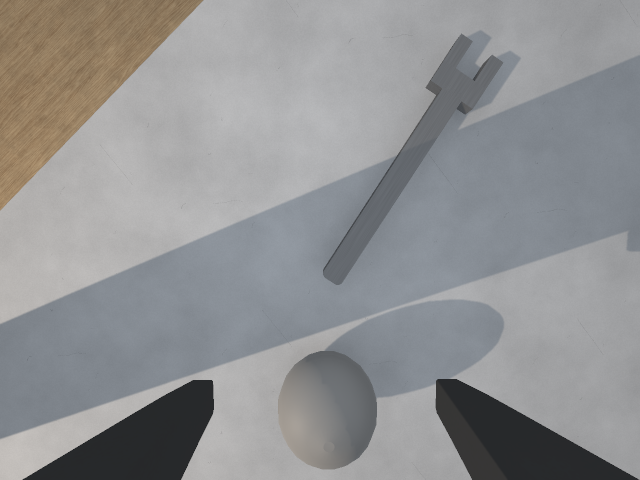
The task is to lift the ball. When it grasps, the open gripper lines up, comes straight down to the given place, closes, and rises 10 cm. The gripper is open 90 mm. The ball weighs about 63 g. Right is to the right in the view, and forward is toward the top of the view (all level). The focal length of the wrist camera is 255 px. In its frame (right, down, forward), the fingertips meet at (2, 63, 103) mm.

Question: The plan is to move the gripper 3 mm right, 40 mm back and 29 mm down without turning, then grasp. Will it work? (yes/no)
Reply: no

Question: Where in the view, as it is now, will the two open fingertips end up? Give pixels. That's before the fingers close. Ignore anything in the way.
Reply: (243, 430) and (414, 430)

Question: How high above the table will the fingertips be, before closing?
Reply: 48 mm

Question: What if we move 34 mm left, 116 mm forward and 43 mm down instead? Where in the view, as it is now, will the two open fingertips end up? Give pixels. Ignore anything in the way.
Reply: (177, 136) and (343, 135)

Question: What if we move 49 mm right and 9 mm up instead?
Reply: (335, 411) and (579, 410)
